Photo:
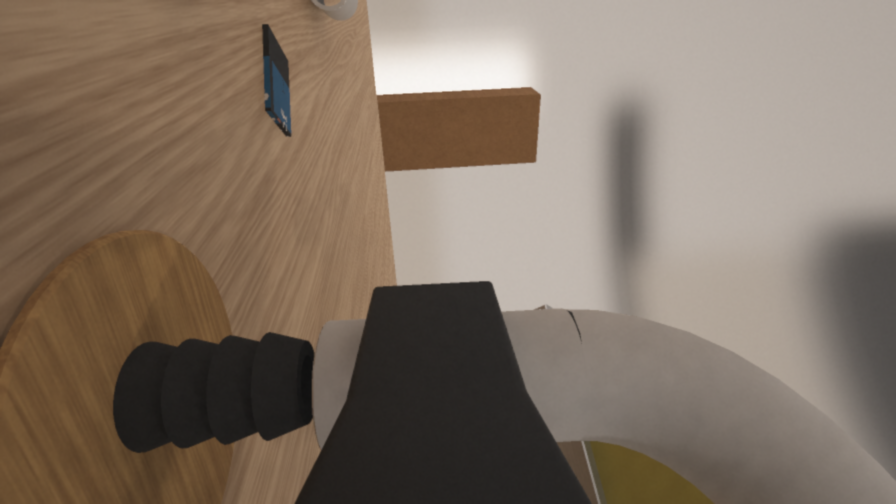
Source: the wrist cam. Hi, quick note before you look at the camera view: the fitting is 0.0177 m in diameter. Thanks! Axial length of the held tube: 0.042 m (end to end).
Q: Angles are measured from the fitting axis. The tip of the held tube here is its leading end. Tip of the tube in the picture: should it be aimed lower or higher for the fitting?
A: lower

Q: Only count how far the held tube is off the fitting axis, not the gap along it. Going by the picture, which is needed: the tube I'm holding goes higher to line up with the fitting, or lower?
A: higher

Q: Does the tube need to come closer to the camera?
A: Yes.

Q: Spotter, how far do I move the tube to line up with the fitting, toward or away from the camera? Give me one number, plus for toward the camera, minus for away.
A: +2.4 mm
